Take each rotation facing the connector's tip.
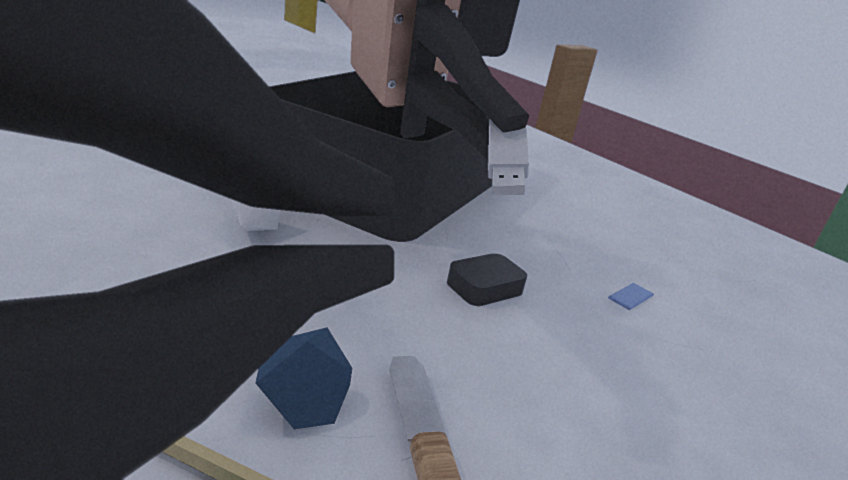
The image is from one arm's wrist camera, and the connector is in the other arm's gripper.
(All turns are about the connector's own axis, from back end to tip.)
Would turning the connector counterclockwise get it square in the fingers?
No
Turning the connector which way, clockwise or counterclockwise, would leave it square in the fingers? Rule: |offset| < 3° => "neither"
Clockwise
